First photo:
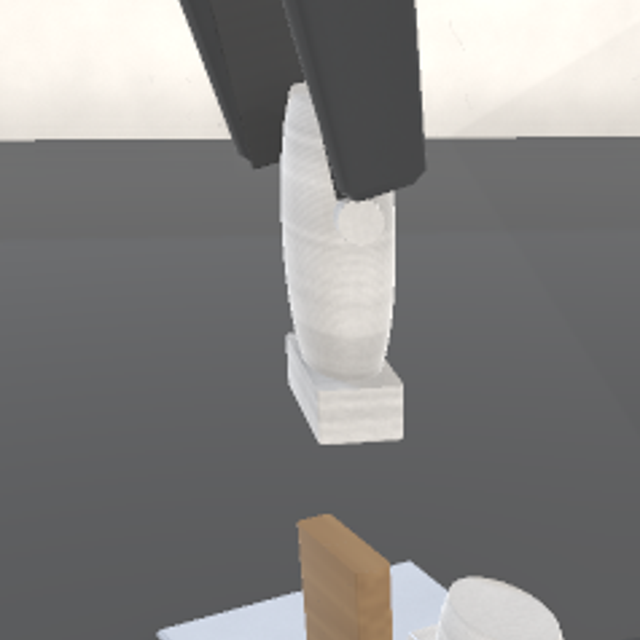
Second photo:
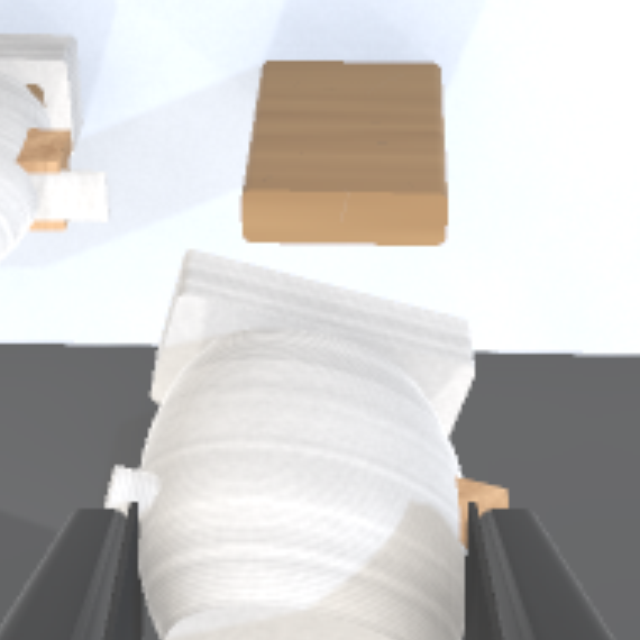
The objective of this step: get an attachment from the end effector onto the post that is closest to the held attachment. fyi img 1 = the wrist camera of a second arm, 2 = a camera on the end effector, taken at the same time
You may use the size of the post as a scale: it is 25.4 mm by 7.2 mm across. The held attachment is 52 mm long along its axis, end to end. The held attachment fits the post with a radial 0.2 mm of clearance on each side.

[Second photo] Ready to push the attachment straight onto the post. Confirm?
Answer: No. Twist the attachment 16° counterclockwise, as seen from its rear end. Move the attachment 2.8 mm right and 0.5 mm closer to the camera. Then push it straight on.
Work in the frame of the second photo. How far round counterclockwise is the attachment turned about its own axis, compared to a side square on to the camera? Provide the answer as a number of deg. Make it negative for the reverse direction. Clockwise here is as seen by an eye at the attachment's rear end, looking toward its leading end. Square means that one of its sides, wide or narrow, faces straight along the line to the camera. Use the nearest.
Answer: -14
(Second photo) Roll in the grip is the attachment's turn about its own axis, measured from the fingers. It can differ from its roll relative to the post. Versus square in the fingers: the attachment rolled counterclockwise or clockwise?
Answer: Clockwise
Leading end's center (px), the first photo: (343, 410)
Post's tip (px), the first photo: (342, 542)
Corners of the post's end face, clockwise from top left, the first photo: (295, 521), (329, 513), (392, 564), (357, 574)
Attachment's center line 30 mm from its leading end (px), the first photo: (338, 236)
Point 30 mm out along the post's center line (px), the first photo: (333, 390)
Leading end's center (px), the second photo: (313, 335)
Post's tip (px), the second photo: (344, 218)
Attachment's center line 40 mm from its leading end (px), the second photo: (304, 574)
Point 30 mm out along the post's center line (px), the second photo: (337, 347)
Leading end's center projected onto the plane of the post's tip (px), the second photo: (321, 220)
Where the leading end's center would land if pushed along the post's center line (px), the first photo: (351, 547)
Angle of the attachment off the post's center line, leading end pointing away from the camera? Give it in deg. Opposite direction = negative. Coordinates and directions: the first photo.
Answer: -2
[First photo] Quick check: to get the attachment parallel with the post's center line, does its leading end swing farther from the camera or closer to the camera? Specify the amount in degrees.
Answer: Farther, 2°
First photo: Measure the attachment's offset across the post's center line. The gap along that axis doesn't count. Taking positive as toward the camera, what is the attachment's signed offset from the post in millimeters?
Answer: +2.3 mm
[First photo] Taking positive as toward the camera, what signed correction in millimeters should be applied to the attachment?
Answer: -2.3 mm
